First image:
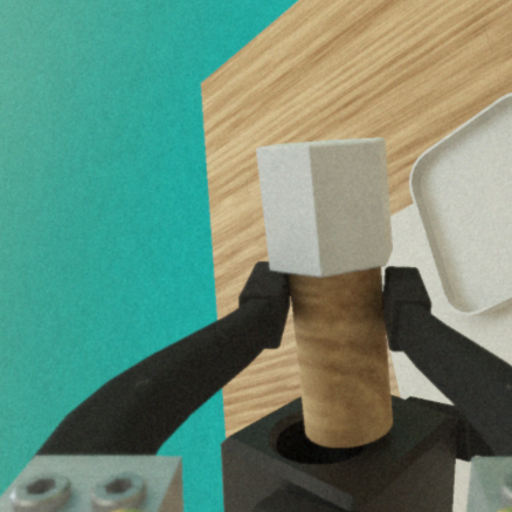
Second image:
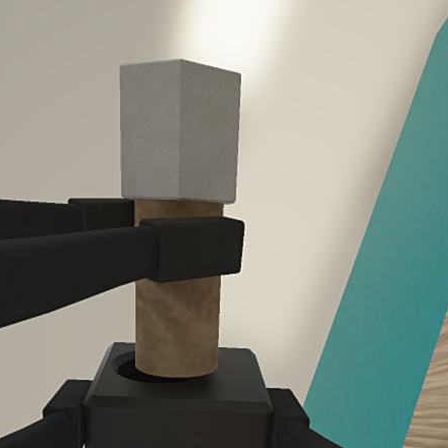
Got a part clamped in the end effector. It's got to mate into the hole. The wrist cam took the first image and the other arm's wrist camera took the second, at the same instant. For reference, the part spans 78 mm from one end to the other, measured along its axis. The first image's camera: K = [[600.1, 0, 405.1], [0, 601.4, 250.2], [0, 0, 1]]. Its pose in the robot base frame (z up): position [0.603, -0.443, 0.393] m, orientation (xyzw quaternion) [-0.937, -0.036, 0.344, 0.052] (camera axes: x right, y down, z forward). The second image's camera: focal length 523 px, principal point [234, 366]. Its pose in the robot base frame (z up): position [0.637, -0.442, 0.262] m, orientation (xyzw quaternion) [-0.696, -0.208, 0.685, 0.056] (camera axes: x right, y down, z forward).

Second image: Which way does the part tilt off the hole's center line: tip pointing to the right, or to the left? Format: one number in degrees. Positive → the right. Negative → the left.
+1

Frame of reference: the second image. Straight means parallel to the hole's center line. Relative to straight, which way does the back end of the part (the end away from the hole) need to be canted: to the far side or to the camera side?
Camera side

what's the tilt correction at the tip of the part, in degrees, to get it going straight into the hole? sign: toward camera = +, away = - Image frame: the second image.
-6°

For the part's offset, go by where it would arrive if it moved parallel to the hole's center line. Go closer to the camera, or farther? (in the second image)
Farther.

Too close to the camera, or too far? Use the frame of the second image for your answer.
Too close.

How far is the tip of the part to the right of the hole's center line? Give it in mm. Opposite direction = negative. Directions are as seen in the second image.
+5.5
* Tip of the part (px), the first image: [349, 424]
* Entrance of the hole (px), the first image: [322, 433]
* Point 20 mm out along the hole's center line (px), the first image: [321, 367]
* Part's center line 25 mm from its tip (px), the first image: [341, 340]
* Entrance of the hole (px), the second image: [158, 364]
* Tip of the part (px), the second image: [176, 365]
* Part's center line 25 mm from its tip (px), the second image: [178, 281]
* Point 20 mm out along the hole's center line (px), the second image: [160, 302]
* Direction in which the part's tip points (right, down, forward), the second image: [-0.05, 0.96, 0.27]
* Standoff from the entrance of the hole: 2.1 mm
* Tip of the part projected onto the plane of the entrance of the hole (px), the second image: [176, 371]
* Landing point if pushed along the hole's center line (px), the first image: [349, 430]

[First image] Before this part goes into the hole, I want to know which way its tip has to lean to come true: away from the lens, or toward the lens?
Away from the lens
